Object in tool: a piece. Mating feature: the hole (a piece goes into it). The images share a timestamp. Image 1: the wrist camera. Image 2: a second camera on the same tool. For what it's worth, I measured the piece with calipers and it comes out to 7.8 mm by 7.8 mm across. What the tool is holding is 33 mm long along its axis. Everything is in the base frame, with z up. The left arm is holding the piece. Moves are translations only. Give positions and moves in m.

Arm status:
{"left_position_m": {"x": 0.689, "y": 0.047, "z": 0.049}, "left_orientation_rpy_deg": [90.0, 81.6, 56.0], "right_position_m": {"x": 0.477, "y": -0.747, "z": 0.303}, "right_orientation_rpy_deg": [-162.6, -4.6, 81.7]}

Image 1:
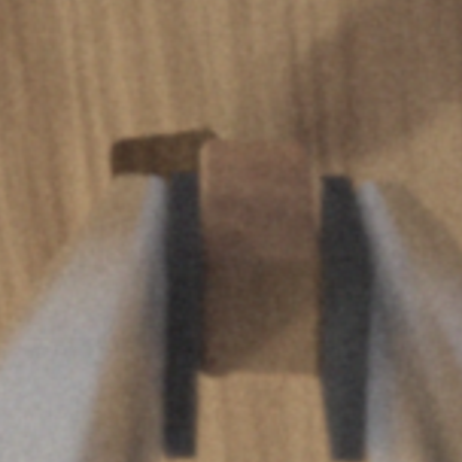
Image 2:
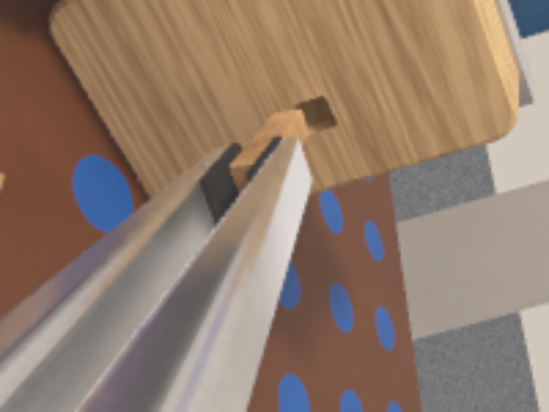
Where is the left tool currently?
{"x": 0.689, "y": 0.047, "z": 0.049}

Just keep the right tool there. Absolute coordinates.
{"x": 0.477, "y": -0.747, "z": 0.303}

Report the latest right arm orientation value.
[-162.6, -4.6, 81.7]
